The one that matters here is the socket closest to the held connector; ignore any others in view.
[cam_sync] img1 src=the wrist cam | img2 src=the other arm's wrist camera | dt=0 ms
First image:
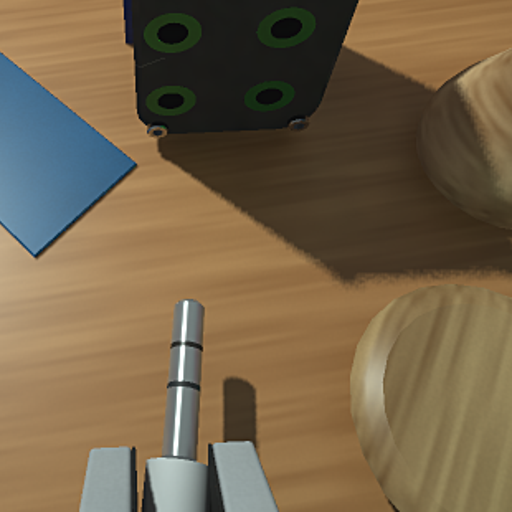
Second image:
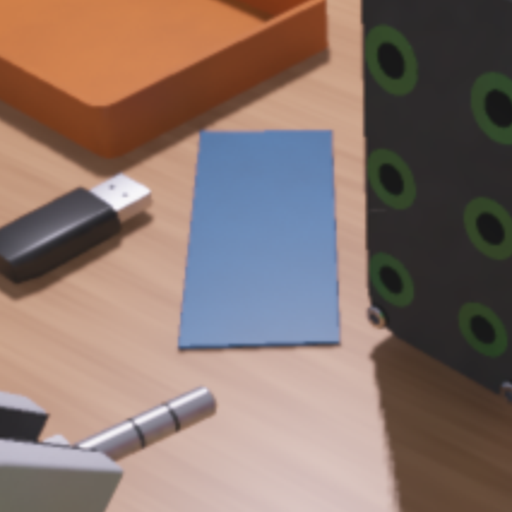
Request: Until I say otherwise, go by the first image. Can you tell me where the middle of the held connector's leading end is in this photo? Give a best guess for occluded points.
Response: (189, 303)
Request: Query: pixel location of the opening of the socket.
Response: (170, 101)
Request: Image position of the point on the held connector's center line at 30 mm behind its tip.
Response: (178, 465)
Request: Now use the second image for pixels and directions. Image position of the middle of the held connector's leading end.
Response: (210, 399)
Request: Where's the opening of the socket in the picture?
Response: (391, 279)
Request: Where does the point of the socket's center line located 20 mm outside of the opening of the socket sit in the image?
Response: (329, 323)
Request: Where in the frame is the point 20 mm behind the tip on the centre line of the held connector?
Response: (120, 441)
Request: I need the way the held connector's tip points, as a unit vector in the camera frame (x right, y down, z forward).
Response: [0.74, -0.43, 0.51]
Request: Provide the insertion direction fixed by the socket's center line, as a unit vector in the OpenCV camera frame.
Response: [0.63, -0.57, 0.53]
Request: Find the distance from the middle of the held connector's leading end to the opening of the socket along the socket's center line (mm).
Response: 54 mm
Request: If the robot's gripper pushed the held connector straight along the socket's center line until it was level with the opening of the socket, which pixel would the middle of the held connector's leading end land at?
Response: (392, 270)
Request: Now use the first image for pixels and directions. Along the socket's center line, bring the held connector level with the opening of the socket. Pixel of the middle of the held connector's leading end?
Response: (171, 94)
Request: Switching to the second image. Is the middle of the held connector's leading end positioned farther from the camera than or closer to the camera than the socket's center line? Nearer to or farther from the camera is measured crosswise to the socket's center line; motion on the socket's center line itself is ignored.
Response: closer
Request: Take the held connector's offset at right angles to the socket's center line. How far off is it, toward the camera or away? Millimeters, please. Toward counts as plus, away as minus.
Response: +2 mm
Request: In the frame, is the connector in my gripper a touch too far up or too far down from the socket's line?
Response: up
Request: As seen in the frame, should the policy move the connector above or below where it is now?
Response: Below
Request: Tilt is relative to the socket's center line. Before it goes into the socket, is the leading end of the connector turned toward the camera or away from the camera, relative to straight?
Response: toward
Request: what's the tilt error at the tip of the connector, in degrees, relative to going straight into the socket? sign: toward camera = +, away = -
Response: +2°
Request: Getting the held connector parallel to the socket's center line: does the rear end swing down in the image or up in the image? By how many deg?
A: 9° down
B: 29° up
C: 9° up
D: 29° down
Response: A
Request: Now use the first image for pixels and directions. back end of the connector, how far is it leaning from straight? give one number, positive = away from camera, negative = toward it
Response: -5°
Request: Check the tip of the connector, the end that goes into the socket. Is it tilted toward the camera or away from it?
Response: Away from it
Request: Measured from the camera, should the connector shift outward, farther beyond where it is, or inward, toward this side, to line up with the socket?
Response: Outward
